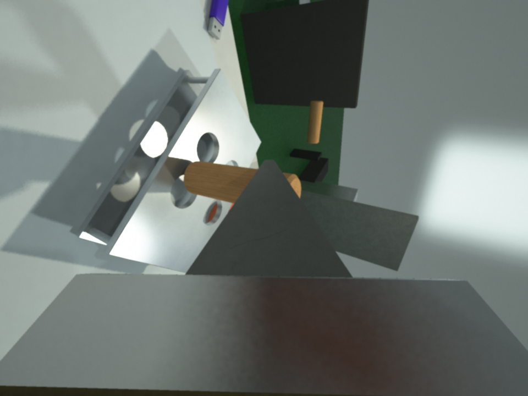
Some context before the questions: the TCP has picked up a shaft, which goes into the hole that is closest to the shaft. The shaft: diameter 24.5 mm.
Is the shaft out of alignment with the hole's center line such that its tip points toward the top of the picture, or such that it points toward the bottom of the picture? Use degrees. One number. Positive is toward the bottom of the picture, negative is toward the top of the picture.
+2
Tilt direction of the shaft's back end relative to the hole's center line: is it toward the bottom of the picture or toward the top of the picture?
up
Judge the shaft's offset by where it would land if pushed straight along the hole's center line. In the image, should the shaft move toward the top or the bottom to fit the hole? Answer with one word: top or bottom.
bottom
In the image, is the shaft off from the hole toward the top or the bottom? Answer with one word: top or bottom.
top
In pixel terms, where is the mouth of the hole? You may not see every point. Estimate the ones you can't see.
(185, 191)
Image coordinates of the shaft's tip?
(195, 177)
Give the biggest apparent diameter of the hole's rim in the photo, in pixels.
35
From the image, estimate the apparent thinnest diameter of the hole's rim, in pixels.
26
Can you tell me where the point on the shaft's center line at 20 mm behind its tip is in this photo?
(215, 181)
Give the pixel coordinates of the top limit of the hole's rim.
(189, 174)
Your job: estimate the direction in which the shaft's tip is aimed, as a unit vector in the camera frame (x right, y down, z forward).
[-0.86, -0.18, 0.48]
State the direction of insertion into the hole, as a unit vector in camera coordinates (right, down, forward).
[-0.86, -0.22, 0.46]
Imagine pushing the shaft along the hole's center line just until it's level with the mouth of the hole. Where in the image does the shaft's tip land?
(190, 176)
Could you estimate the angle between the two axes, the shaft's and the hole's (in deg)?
3
